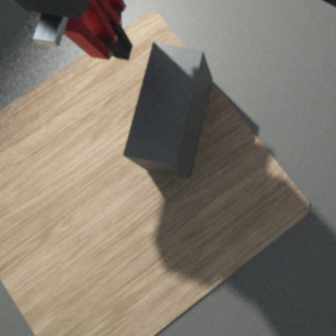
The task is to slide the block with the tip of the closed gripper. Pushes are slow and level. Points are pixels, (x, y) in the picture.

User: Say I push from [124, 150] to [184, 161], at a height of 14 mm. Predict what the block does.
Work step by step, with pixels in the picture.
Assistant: In the picture, it goes mostly right.
The center of mass is at [172, 114]. Projected to the push's height, it's at [177, 120].
The push's line passes below the center of mass.
Pushing right, below the center of mass, turns it counterclockwise.
Answer: It slides, and turns counterclockwise by about 45° (seen from above).
